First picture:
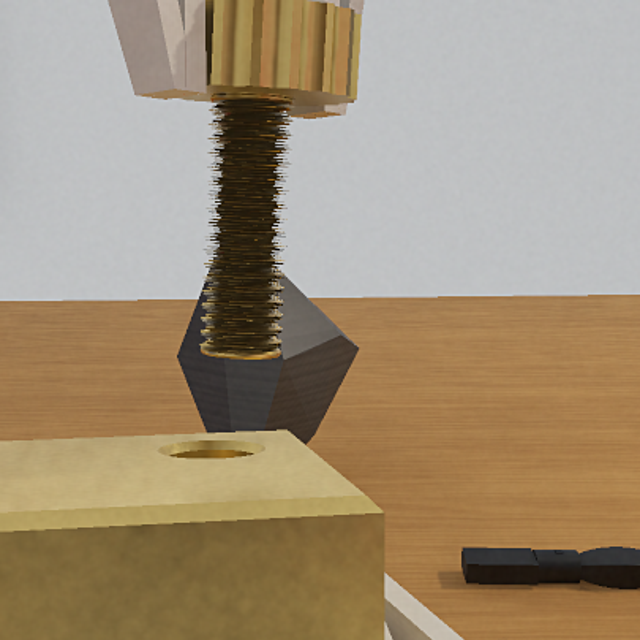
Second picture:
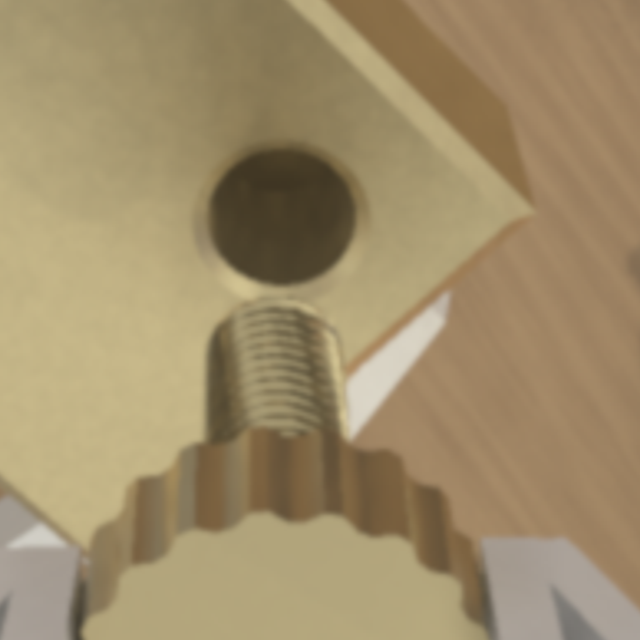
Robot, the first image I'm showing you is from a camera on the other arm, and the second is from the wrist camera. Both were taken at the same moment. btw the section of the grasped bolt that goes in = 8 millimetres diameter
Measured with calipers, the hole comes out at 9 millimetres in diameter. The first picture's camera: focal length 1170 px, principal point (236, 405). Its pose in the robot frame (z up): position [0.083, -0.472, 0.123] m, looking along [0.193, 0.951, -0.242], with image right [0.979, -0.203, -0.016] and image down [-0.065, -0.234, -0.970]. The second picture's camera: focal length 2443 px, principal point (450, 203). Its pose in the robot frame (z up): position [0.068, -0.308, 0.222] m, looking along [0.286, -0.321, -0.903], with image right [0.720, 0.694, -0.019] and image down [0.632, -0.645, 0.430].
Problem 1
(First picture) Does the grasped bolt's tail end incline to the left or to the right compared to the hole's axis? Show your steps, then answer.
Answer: Tip at (240, 354)
30 mm back along its center line: (255, 25)
If it were straight, that would be at (235, 27)
The difference has a component of 19.9 px to the right
At about 10.96 px/mm, that's 19.9 / 10.96 = 1.8 mm
Its tail end leans asin(1.8 / 30) = 3° that way, so its tip points to the left
Answer: right

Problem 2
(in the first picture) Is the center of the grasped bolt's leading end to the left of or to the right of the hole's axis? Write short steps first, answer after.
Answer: Tip at (240, 354), hole at (211, 449)
Gap along the axis ≈ 9.6 mm
Pushed straight in, it lands at (242, 453)
Its miss has a component of 30.5 px to the right
Scale that way ≈ 10.27 px/mm
Offset = 30.5 / 10.27 = 3.0 mm
Answer: right

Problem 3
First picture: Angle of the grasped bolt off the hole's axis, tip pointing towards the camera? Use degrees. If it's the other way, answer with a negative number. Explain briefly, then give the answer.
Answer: Tip at (240, 354)
30 mm back along its center line: (255, 25)
If it were straight, that would be at (235, 27)
The difference has a component of 2.1 px nearer to the camera
At about 2.05 px/mm, that's 2.1 / 2.05 = 1.0 mm
Its tail end leans asin(1.0 / 30) = 2° that way, so its tip points further from the camera
Answer: -2

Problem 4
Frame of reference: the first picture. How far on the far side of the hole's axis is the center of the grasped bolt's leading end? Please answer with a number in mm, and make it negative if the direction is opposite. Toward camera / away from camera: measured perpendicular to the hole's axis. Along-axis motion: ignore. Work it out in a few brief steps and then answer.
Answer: The first picture: tip at (240, 354), hole at (211, 449)
The second picture: tip at (274, 354), hole at (282, 223)
Let g be the gap along the axis, d the offset away from the first picture's camera, and s the offset to the right in the first picture
s ≈ 3.0 mm
In the first picture it looks 8.9 mm out along the axis: 0.99 g + 0.17 d = 8.9
In the second picture it looks -0.6 mm across the axis (right is positive): 0.81 d + 0.58 s = -0.6
Solving: g = 9.5 mm, d = -2.9 mm
Answer: -2.9
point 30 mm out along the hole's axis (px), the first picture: (205, 137)
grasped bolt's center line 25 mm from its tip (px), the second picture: (281, 612)
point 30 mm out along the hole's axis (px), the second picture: (286, 458)
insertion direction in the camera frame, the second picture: [-0.07, -0.37, 0.93]
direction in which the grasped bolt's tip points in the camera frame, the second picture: [-0.08, -0.43, 0.90]
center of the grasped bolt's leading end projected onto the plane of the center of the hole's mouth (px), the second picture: (273, 286)

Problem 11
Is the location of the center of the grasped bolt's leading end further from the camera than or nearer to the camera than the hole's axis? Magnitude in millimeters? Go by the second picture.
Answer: further, 4.1 mm

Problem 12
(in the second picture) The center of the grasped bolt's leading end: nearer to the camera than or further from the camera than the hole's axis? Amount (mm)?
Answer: further, 4.1 mm

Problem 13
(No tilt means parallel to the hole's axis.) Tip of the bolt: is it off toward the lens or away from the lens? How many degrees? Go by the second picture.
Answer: Toward the lens, 4°
